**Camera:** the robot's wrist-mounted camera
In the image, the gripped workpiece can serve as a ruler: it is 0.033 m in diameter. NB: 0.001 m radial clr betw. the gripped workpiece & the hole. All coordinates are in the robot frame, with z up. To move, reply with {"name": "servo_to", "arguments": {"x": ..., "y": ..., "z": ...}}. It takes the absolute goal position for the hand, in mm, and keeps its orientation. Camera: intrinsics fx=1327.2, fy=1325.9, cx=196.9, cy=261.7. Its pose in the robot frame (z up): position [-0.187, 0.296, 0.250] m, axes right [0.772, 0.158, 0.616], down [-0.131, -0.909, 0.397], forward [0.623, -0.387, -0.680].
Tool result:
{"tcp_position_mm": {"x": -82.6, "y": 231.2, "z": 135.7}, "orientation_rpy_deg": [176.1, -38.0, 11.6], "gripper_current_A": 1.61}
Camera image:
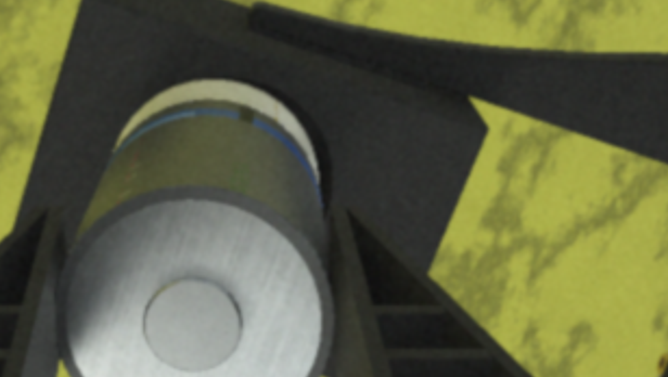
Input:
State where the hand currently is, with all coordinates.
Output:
{"x": -82.6, "y": 231.2, "z": 135.7}

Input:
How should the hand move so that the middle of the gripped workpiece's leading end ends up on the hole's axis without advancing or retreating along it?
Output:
{"name": "servo_to", "arguments": {"x": -80.9, "y": 229.4, "z": 137.3}}

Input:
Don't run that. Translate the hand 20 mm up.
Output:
{"name": "servo_to", "arguments": {"x": -82.6, "y": 231.2, "z": 155.7}}
